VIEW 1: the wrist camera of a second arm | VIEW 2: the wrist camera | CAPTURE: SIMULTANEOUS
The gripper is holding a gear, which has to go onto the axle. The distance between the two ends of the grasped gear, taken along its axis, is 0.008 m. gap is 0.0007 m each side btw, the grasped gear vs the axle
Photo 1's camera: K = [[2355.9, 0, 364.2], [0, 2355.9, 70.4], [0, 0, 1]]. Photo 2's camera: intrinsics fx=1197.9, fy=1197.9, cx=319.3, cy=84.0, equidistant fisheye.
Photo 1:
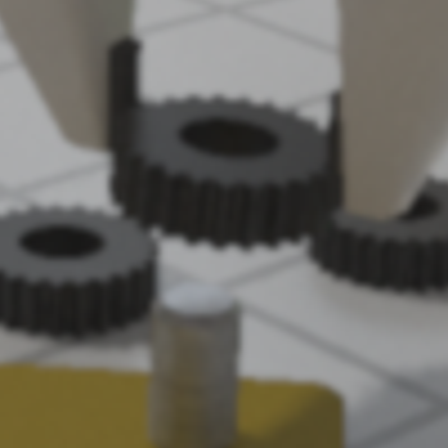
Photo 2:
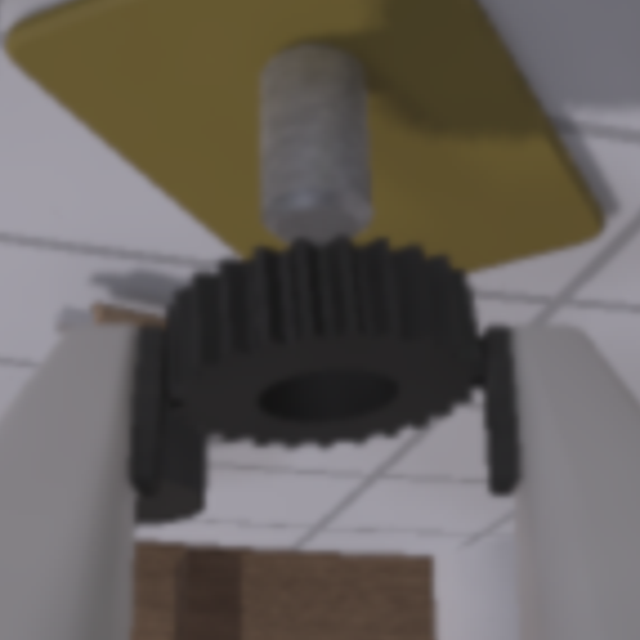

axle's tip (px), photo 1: (198, 299)
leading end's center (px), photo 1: (221, 202)
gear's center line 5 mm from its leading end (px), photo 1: (226, 164)
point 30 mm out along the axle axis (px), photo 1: (210, 65)
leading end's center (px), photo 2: (319, 310)
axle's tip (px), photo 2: (317, 228)
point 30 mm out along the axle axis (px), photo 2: (325, 526)
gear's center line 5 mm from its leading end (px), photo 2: (324, 361)
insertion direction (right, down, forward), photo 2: [-0.02, -0.81, 0.59]
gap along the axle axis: 1.11 cm
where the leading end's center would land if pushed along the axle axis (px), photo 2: (317, 204)
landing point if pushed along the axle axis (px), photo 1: (217, 285)
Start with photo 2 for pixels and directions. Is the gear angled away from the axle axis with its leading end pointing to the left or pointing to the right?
left
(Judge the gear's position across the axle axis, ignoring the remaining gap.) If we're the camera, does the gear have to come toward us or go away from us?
away from us
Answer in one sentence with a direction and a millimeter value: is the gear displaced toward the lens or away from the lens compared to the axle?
It is displaced 4.6 mm toward the lens.
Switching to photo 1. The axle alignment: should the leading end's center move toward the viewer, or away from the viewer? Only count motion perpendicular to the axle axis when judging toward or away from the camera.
toward
